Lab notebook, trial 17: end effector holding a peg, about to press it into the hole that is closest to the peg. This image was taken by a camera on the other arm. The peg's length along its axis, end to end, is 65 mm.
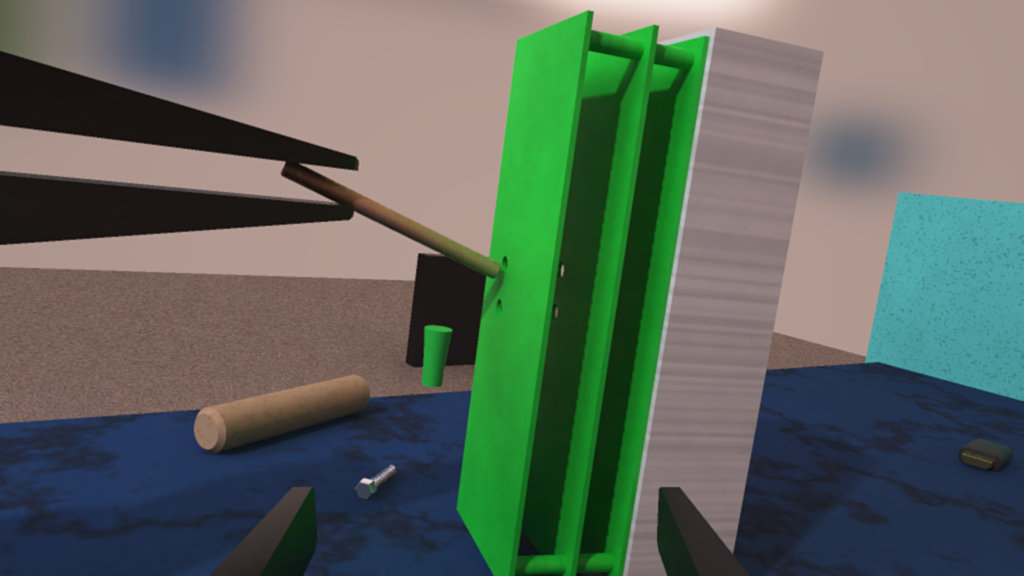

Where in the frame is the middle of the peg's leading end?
(497, 271)
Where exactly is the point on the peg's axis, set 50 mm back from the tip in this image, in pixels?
(338, 193)
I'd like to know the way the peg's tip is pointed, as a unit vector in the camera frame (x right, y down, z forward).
[0.84, 0.41, 0.35]
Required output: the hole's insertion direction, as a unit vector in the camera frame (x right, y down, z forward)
[0.94, 0.08, 0.33]
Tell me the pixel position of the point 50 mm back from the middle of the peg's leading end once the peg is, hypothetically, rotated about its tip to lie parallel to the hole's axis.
(320, 255)
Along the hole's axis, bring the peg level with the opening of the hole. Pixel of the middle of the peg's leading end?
(503, 272)
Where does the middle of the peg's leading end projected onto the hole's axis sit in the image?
(498, 264)
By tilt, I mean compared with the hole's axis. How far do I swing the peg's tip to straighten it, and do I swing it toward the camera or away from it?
2°, toward the camera
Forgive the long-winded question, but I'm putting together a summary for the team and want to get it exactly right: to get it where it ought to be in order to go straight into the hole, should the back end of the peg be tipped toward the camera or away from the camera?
Away
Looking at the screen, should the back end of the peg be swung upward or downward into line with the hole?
downward
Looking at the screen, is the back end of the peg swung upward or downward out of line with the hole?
upward
